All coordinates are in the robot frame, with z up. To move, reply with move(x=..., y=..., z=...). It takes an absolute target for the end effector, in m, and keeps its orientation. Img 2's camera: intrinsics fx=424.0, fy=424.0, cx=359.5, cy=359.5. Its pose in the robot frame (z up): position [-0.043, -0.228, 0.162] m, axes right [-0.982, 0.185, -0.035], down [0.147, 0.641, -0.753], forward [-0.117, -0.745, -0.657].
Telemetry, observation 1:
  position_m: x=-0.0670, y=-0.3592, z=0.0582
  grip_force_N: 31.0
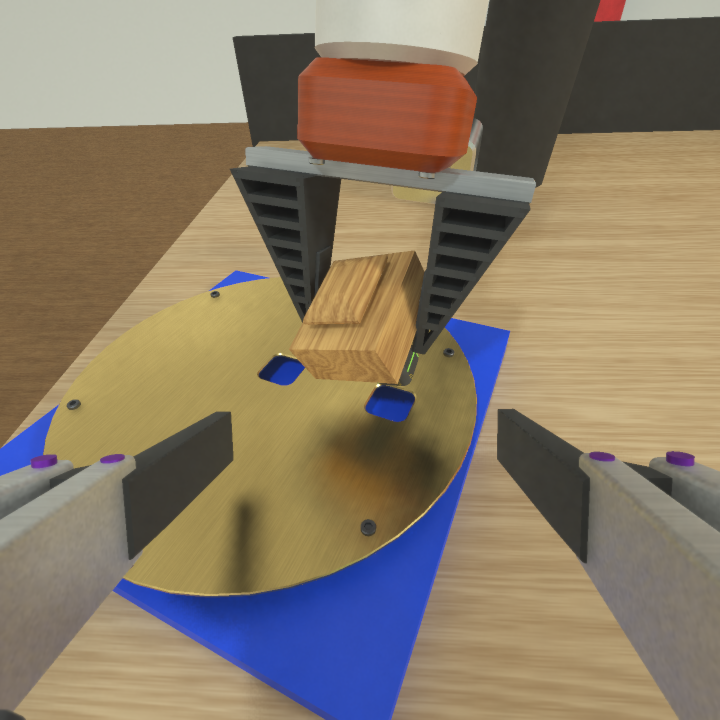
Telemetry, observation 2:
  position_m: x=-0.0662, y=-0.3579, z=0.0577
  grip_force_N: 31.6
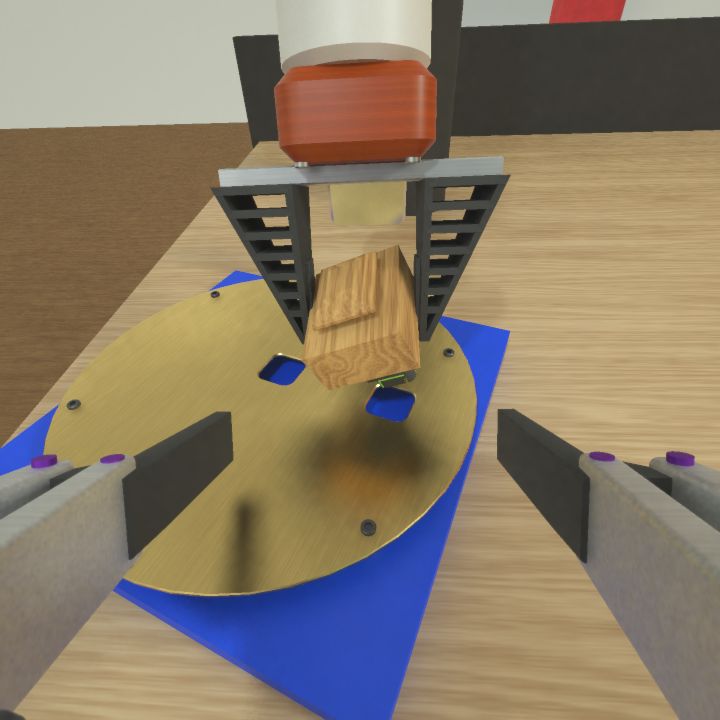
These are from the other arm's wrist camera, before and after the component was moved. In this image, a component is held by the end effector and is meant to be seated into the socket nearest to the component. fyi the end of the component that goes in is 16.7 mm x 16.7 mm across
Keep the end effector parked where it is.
move(x=-0.0662, y=-0.3579, z=0.0577)
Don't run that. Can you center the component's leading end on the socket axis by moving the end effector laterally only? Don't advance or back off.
move(x=-0.0614, y=-0.3512, z=0.0577)
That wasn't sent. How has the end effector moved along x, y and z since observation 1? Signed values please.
x=0.0008, y=0.0013, z=-0.0005
